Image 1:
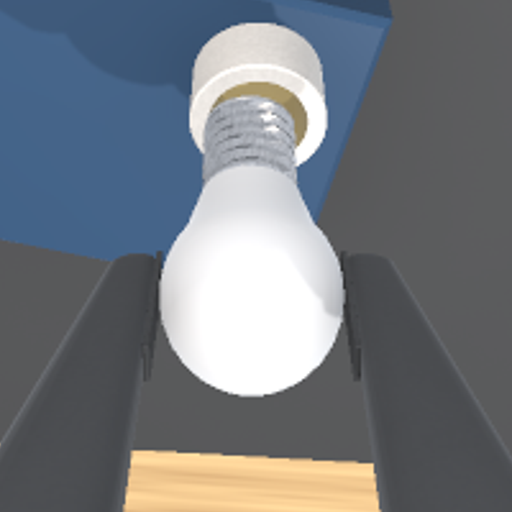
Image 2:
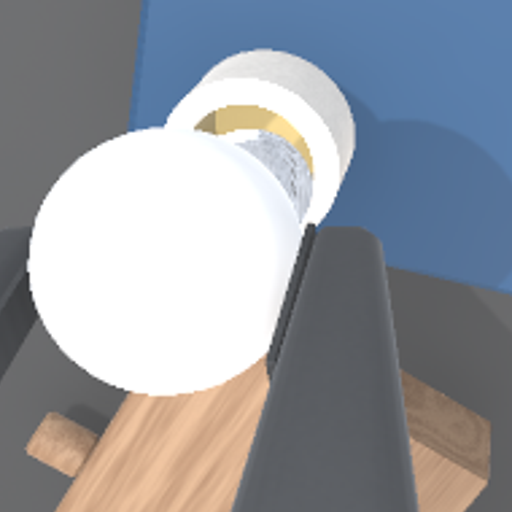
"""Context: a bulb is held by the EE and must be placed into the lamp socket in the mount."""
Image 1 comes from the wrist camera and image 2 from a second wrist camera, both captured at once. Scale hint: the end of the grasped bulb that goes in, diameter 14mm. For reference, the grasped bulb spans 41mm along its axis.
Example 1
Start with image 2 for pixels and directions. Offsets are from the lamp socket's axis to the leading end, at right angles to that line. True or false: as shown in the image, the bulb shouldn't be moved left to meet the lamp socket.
False
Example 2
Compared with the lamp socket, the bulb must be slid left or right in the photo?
Left
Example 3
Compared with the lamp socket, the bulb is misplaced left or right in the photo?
Right
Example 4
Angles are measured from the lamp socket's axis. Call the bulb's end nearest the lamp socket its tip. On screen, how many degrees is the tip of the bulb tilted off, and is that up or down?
9°, down
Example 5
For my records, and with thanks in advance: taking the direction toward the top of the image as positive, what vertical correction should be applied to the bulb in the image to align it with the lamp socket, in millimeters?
+1 mm
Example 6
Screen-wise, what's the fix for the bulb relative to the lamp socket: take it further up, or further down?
Take it further up on the screen.
